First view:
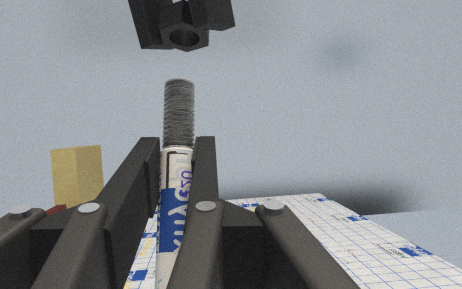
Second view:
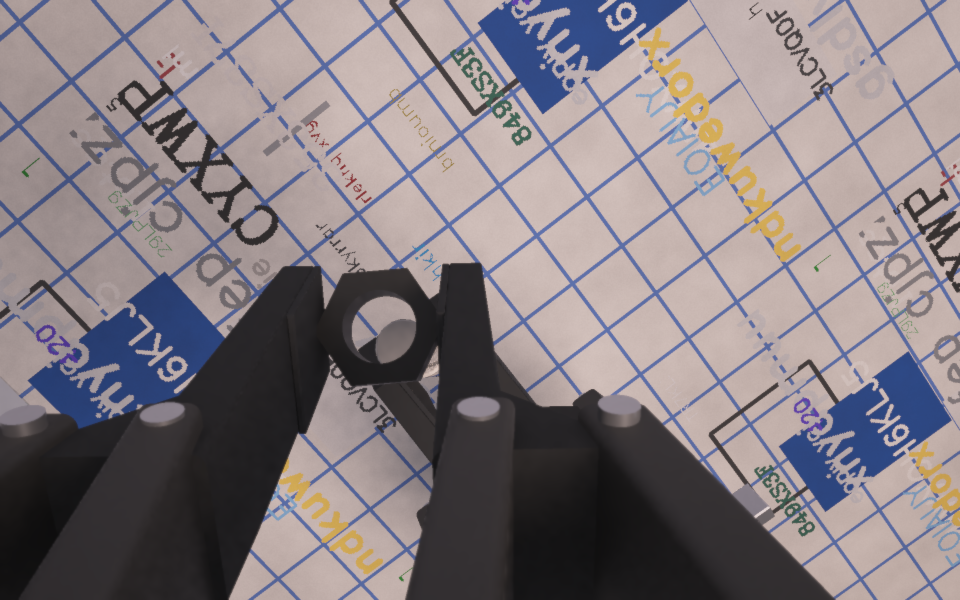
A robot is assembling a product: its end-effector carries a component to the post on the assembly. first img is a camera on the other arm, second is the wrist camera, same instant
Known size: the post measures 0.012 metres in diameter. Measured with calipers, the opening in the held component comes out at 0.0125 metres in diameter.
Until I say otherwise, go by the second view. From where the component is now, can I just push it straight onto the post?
No. Swing the component's rear end 2° left, pivoting on its leading end. Shift the component 2.4 mm toward the bottom of the picture. Then guide it straight on.
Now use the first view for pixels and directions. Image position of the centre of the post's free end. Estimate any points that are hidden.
[179, 84]
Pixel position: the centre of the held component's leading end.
[184, 38]
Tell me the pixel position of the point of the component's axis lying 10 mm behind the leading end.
[185, 17]
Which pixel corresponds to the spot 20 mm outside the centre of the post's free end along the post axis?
[180, 39]
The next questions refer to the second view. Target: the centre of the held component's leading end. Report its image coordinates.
[386, 330]
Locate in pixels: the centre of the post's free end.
[403, 347]
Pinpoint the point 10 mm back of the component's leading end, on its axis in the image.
[379, 326]
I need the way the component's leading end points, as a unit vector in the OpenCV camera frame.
[0.01, 0.10, 0.99]
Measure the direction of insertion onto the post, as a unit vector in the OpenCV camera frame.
[0.05, 0.07, 1.00]
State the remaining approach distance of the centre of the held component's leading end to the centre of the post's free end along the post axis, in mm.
21.6 mm
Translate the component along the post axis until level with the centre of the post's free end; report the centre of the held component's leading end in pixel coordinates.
[402, 335]
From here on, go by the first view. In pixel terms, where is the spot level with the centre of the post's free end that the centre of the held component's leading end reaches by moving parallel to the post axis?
[183, 86]
